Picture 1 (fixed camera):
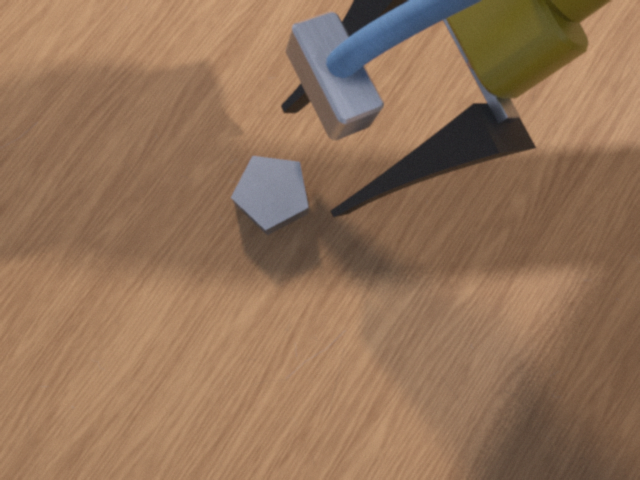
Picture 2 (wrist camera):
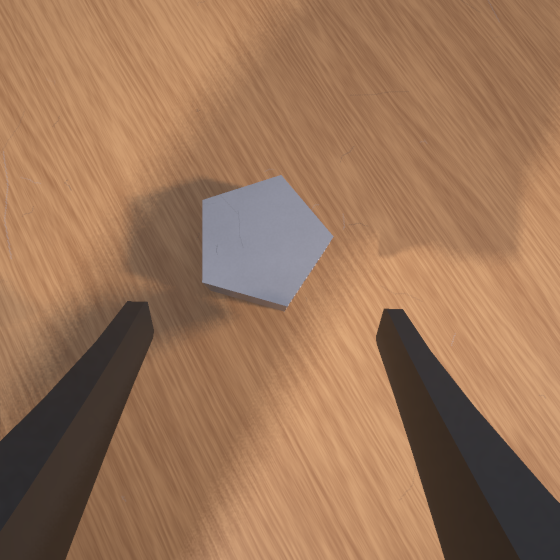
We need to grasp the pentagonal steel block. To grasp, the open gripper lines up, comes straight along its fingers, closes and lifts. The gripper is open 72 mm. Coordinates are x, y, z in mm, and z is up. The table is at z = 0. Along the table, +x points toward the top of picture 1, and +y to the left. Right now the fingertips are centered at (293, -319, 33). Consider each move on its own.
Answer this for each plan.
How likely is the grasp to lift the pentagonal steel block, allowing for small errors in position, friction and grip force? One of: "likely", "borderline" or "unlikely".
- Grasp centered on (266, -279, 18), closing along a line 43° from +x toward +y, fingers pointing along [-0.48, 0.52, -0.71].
borderline
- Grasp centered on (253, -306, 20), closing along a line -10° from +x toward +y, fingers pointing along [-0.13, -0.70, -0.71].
unlikely
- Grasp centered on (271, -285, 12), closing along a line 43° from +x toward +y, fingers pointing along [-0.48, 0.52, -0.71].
likely
